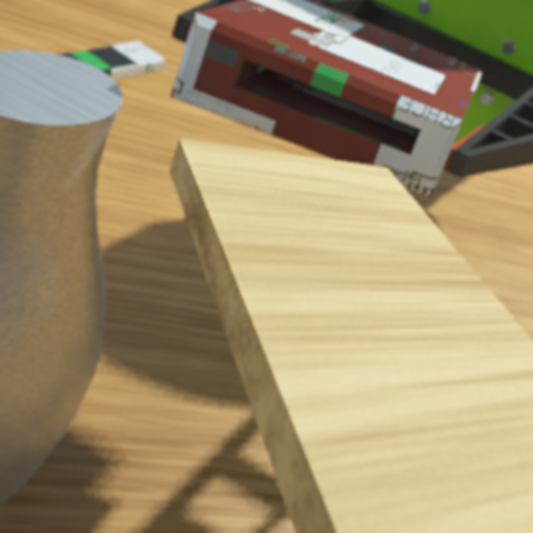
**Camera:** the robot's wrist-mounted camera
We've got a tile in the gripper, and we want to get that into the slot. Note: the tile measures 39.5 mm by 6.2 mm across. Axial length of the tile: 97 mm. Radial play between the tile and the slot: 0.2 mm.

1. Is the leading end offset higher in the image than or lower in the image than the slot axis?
Lower

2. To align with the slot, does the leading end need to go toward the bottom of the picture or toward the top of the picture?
Up

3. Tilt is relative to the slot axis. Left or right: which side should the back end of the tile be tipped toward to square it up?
Left

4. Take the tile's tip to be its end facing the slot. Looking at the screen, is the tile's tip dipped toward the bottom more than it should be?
No

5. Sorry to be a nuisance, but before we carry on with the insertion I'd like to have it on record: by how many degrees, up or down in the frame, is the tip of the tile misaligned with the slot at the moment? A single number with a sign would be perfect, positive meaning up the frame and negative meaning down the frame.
+10°

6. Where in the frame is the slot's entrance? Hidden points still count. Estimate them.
(328,108)

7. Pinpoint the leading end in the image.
(287,168)

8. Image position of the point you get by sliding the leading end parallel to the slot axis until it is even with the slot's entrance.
(320,135)
